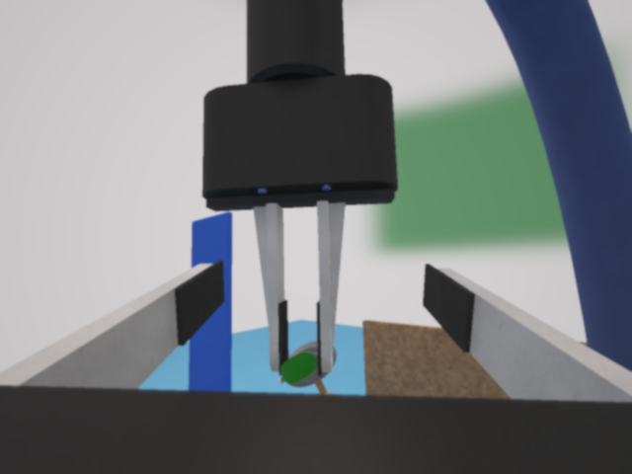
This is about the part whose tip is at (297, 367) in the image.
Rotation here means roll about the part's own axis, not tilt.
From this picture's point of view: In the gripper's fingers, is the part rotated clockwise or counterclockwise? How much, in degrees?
Counterclockwise, 29 deg
